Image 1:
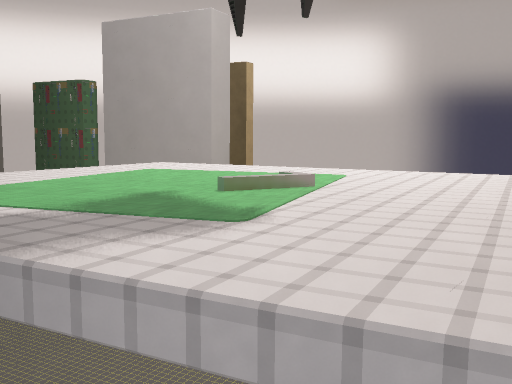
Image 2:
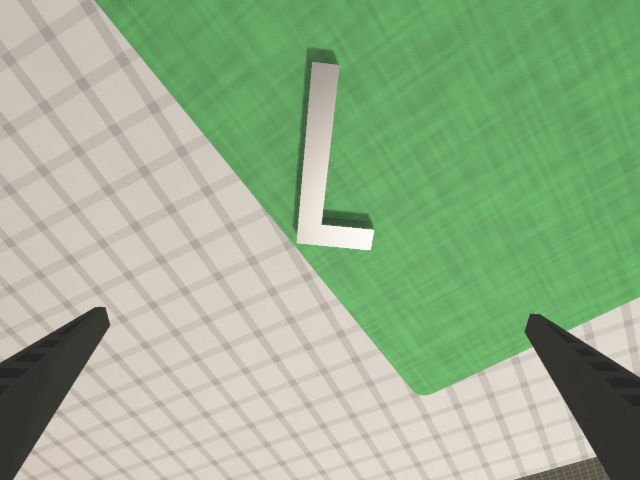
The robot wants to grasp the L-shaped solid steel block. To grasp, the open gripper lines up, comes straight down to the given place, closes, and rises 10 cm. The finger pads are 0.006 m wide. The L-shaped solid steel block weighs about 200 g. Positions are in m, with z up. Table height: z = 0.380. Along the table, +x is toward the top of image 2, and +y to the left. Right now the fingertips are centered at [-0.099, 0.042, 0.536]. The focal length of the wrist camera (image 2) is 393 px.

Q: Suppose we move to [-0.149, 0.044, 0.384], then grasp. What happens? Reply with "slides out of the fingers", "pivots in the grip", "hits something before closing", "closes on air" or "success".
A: slides out of the fingers

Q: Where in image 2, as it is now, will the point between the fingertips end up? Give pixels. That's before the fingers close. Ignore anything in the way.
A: [316, 238]

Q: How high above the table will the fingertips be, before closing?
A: 0.004 m
